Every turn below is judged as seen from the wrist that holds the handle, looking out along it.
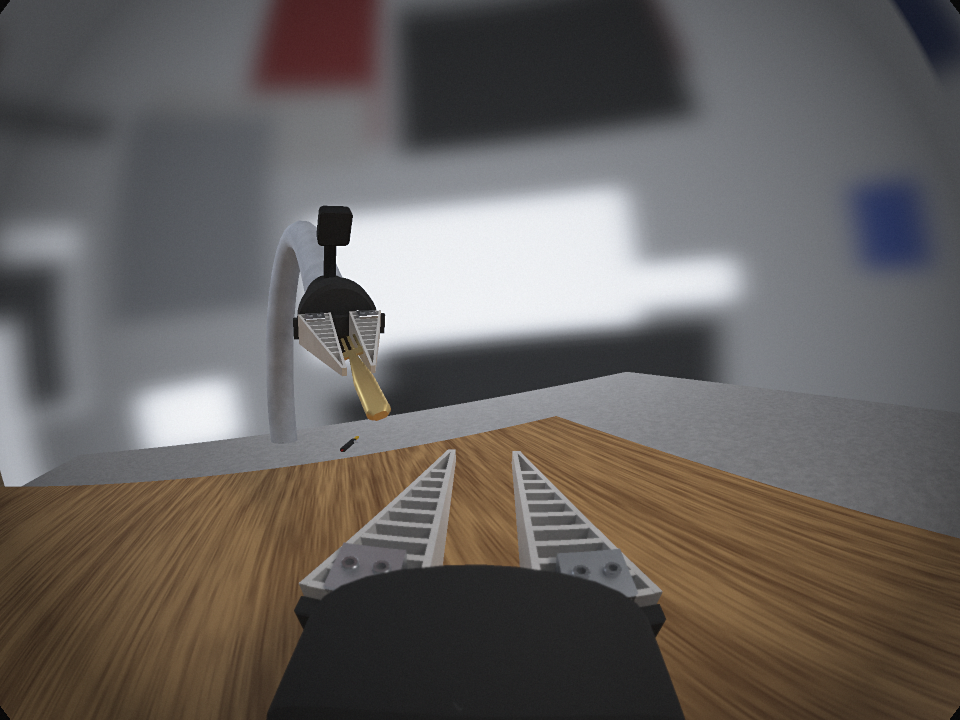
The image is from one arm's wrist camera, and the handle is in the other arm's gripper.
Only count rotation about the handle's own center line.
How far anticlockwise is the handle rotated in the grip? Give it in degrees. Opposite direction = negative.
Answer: -17
